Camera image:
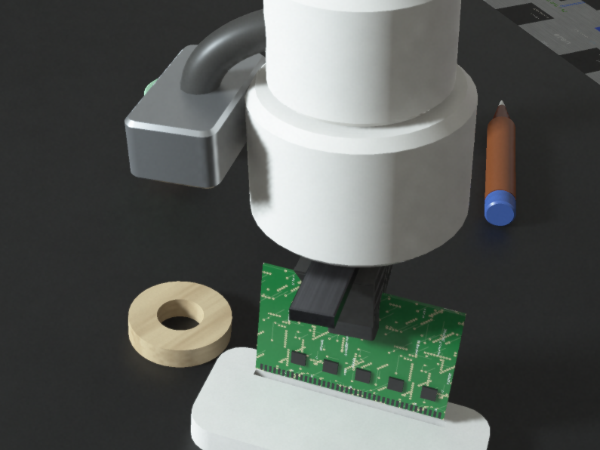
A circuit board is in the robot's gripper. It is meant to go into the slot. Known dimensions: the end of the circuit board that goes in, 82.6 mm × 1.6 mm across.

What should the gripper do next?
It's lined up and straight, so guide it straight in.

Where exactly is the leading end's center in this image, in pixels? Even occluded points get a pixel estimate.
(348, 392)

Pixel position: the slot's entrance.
(348, 398)

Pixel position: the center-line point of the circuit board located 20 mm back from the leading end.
(352, 358)

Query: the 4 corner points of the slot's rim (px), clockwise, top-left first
(256, 369), (445, 422), (444, 427), (254, 374)

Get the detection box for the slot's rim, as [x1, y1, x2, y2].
[254, 369, 445, 427]

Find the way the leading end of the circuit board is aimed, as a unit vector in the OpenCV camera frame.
[-0.06, 0.81, 0.58]

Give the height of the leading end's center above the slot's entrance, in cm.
0.25 cm

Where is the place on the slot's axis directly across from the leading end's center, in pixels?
(349, 393)
